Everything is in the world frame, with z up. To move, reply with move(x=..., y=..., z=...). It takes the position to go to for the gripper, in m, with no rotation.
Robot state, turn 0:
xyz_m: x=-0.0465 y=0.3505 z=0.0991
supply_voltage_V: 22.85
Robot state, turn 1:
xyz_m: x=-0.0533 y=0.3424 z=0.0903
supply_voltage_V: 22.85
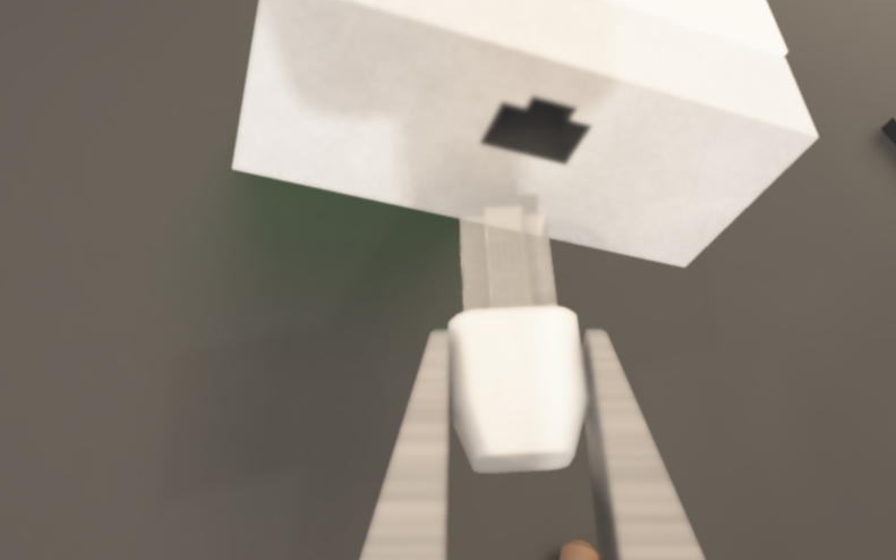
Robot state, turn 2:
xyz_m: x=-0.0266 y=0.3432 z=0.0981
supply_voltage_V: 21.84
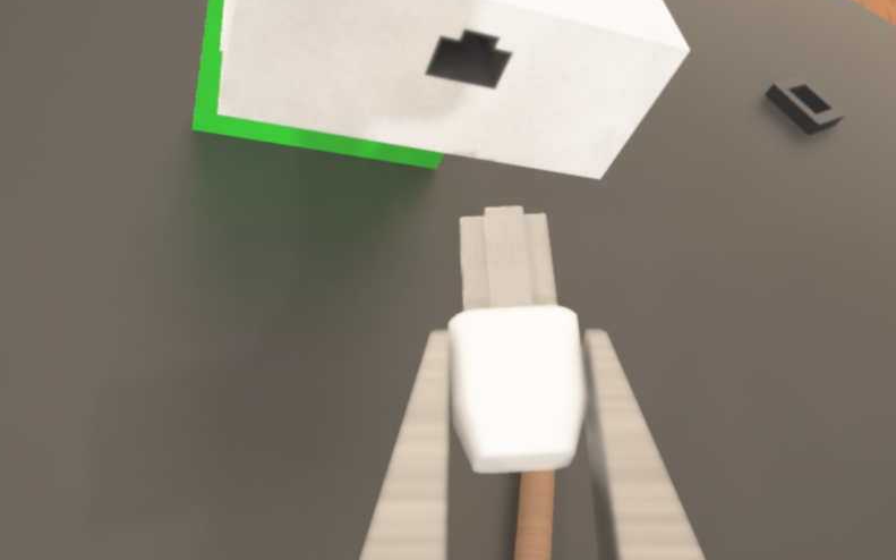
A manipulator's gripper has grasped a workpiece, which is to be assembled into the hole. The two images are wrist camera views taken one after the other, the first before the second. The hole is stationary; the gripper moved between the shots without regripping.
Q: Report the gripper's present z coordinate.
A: 0.0981
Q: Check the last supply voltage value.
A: 21.84 V
